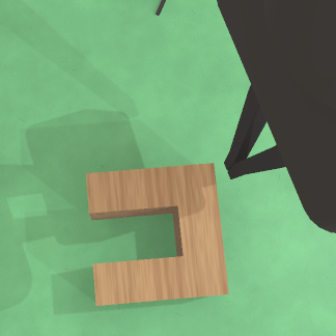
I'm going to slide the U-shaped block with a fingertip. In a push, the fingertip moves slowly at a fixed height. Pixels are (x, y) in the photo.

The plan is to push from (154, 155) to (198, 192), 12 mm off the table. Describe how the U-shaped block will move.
It slides, and turns clockwise by about 20° (seen from above).
